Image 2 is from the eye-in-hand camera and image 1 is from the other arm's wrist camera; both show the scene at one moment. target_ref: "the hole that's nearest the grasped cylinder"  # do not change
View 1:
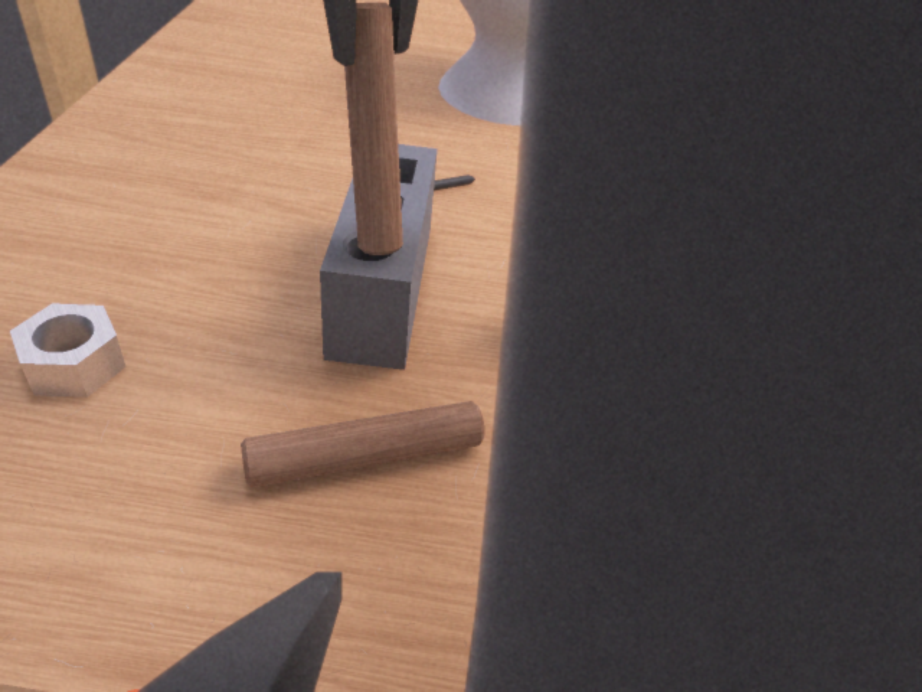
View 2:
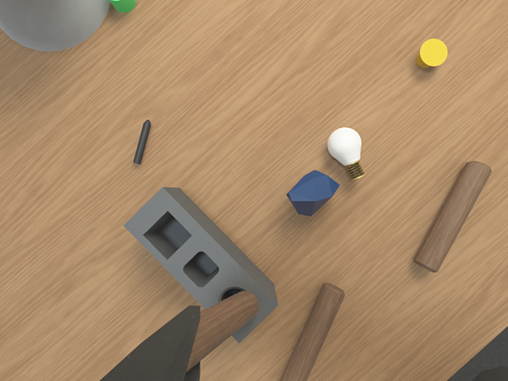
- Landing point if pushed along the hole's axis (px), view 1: [380, 254]
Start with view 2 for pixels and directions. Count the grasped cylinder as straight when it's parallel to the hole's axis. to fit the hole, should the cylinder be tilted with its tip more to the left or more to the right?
left
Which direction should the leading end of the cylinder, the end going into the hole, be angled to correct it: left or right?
left
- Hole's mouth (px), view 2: [234, 303]
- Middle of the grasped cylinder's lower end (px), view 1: [380, 249]
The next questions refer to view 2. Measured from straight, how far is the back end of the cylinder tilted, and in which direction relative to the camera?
5.1°, toward the camera
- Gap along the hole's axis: 2.7 mm
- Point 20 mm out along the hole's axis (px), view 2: [232, 313]
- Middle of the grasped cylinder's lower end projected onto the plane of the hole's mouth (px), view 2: [246, 303]
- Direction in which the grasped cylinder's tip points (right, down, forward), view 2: [0.30, 0.12, 0.95]
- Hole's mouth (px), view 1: [369, 244]
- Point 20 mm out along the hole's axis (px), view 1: [370, 207]
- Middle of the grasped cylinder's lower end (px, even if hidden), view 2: [246, 304]
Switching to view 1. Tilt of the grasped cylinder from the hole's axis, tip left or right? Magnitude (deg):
5.0° right
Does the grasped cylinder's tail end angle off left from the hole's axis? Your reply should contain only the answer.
Yes
